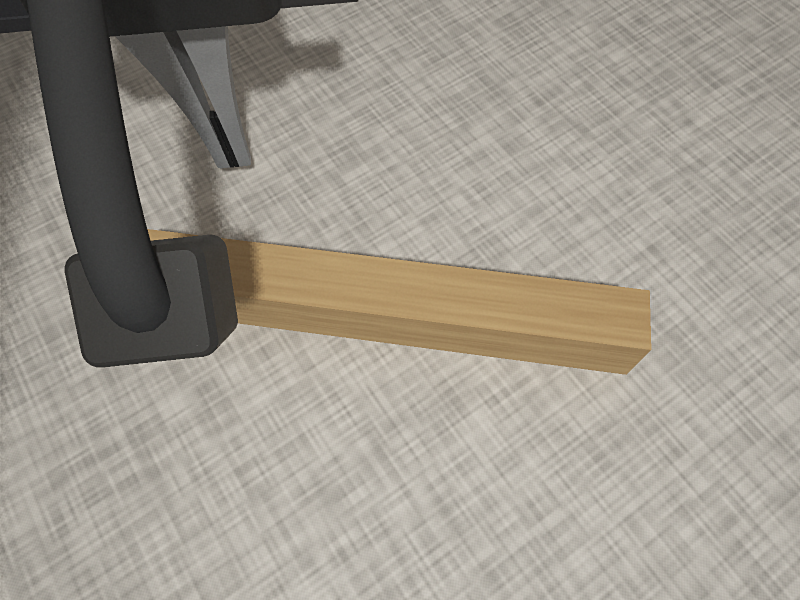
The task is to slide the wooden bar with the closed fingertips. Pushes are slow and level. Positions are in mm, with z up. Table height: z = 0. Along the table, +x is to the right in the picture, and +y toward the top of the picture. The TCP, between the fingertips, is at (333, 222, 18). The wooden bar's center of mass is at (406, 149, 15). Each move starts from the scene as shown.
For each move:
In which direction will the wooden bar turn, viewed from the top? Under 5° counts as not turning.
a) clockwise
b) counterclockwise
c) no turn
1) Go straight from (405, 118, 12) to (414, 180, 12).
b
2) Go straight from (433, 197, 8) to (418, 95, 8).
a
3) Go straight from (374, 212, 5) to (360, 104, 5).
b
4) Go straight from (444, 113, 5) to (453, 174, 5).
b
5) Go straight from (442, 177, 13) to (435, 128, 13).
a
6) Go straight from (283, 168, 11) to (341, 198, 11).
a
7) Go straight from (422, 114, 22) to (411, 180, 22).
b
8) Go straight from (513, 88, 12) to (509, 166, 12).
b
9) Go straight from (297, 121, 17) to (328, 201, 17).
a
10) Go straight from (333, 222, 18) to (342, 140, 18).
b
